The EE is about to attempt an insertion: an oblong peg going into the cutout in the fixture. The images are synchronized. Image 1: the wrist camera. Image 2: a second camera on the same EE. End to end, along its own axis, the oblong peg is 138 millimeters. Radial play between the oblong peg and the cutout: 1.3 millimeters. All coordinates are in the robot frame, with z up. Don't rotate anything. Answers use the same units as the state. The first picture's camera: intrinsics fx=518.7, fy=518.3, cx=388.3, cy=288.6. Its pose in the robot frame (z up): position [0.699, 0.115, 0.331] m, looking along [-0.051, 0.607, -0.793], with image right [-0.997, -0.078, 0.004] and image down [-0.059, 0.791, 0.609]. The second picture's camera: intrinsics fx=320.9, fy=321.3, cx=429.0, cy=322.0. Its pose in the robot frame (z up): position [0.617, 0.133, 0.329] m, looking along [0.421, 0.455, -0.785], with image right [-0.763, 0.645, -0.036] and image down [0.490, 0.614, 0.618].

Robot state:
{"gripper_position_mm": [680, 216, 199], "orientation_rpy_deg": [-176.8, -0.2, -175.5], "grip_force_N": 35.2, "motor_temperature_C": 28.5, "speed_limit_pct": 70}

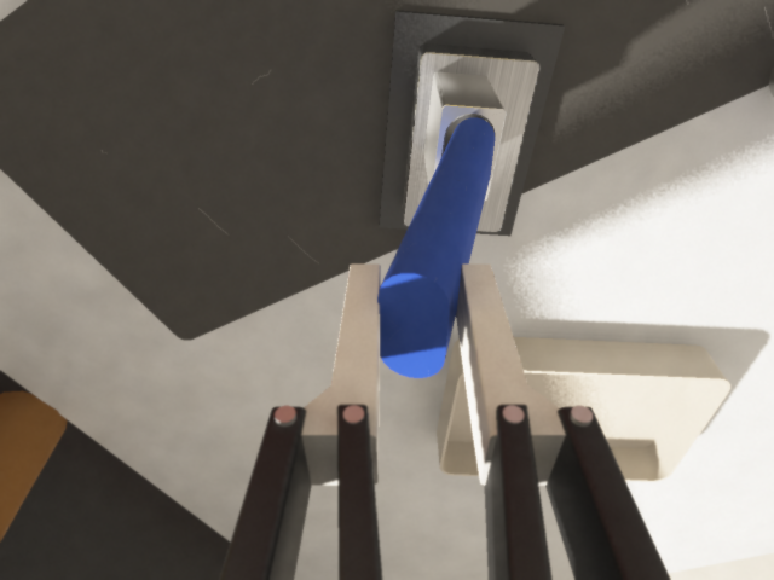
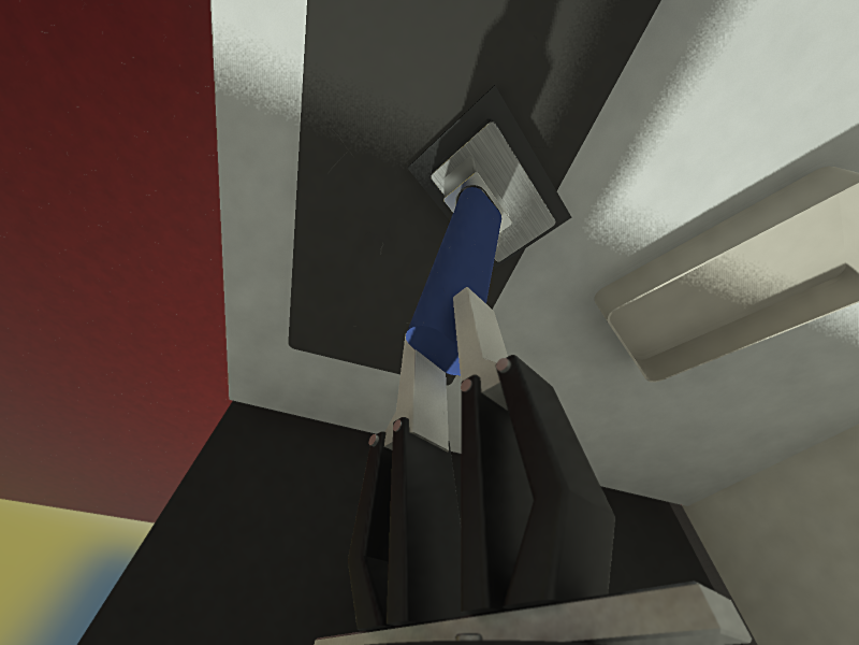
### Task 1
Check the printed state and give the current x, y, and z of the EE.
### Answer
[680, 216, 199]
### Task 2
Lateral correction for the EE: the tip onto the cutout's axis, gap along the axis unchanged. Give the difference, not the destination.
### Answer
[2, 1, 0]
